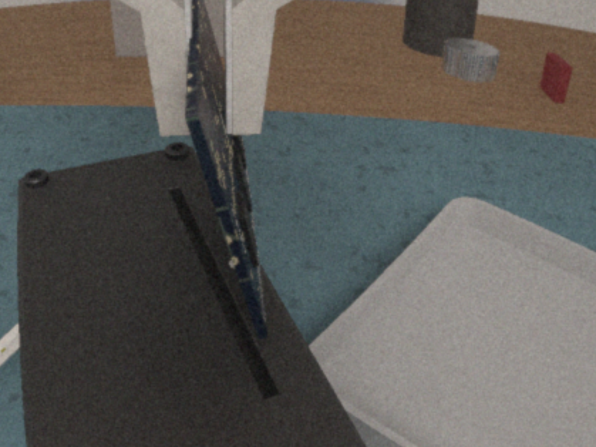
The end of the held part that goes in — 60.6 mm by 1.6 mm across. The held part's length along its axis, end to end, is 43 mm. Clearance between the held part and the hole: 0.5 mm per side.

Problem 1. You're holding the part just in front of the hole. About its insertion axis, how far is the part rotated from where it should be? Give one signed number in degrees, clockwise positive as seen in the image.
+17°
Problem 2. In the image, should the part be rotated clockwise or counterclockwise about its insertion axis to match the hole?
counterclockwise
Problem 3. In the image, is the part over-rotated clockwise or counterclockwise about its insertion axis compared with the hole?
clockwise
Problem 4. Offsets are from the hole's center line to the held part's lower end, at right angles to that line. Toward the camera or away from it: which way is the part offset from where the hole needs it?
Away
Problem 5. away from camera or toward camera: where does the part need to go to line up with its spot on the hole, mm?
toward camera, 12.2 mm
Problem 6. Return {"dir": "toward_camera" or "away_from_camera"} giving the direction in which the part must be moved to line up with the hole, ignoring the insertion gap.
{"dir": "toward_camera"}
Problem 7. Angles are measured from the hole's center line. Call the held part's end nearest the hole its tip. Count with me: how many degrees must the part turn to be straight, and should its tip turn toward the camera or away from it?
4 degrees, toward the camera.
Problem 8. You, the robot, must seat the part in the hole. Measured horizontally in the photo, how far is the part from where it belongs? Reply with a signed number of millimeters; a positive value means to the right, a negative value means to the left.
+7.8 mm
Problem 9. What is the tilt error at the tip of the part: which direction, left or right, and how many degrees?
Right, 13°
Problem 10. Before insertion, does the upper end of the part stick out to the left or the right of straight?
left
